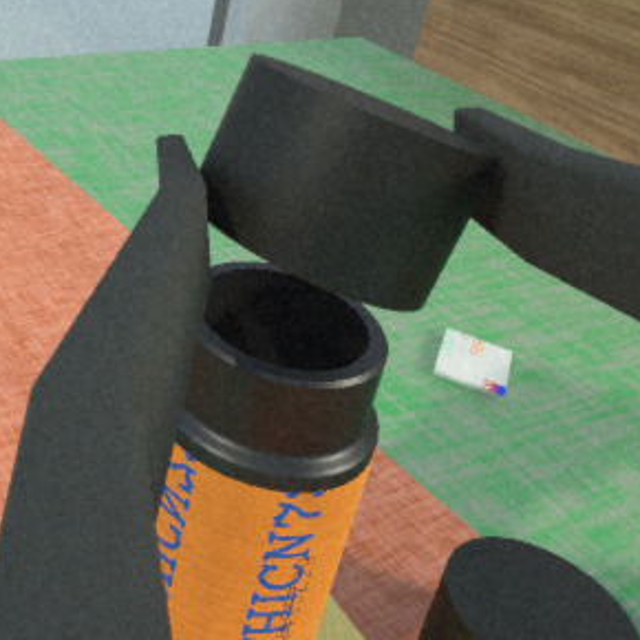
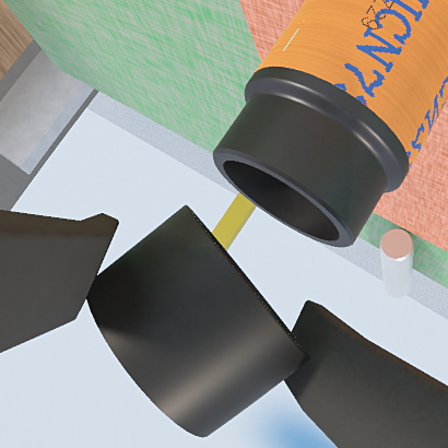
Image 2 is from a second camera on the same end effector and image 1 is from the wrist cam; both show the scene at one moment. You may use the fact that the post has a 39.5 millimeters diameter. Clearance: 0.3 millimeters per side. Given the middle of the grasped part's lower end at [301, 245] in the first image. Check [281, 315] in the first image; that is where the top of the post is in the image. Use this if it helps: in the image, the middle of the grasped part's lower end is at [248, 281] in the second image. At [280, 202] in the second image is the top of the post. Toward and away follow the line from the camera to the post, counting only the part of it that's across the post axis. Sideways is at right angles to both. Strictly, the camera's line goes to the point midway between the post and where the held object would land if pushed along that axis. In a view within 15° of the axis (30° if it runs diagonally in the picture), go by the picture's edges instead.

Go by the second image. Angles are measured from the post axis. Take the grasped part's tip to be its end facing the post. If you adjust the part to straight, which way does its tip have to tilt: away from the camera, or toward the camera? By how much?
Away from the camera, 7 degrees

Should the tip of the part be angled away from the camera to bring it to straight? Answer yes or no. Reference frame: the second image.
yes

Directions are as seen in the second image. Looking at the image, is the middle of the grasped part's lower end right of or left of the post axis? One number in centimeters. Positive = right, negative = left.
0.39

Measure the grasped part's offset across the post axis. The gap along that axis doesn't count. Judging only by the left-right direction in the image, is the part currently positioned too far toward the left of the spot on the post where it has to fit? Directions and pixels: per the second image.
No

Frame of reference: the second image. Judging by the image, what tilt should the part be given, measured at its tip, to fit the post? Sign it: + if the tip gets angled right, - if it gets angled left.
-17°

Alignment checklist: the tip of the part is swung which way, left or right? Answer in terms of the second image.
right

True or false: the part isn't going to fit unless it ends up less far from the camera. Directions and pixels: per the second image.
False

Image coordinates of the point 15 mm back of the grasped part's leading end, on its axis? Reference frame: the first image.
[339, 169]

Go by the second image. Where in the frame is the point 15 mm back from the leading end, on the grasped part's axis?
[194, 323]

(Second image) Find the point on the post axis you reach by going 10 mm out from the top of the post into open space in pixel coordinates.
[257, 237]

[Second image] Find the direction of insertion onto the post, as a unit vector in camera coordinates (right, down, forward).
[0.57, -0.80, 0.17]

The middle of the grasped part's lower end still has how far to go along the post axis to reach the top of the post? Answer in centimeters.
2.02 cm

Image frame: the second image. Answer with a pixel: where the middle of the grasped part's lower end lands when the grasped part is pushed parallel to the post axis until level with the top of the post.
[298, 205]

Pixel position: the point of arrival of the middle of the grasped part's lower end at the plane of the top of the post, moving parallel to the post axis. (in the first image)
[278, 338]

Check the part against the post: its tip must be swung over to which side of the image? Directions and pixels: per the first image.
Right

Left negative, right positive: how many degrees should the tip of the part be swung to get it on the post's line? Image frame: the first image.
11°

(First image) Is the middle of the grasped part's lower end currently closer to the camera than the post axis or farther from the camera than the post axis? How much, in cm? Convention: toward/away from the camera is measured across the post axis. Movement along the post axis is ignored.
0.79 cm closer

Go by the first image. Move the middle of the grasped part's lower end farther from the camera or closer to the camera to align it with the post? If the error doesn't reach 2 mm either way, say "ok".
Farther
